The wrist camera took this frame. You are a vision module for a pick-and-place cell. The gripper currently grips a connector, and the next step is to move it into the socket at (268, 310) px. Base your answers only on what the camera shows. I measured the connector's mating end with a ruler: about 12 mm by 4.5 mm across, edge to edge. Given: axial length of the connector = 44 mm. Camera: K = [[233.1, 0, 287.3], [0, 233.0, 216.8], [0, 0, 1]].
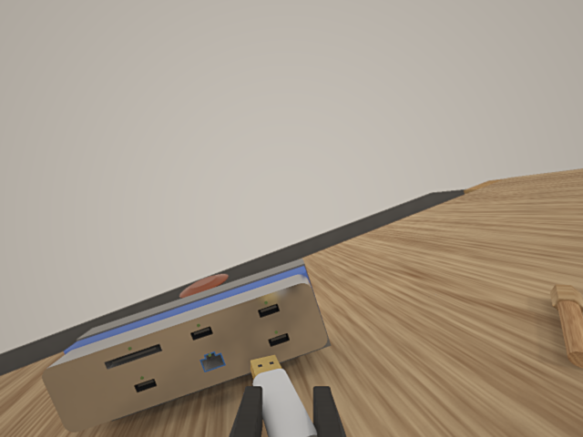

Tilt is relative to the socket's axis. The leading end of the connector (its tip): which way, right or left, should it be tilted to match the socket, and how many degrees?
Right, 16°
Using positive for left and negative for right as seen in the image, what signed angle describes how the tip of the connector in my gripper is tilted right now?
16°
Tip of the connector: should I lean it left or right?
Right.
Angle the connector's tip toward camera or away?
toward
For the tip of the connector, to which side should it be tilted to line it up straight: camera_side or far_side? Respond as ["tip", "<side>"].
["tip", "camera_side"]
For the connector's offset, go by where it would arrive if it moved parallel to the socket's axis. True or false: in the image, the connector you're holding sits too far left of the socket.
True
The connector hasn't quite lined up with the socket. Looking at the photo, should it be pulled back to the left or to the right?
It should be pulled back to the right.
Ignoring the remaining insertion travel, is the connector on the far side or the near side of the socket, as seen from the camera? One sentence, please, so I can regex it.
It is on the far side.
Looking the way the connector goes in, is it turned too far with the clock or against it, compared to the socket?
With it
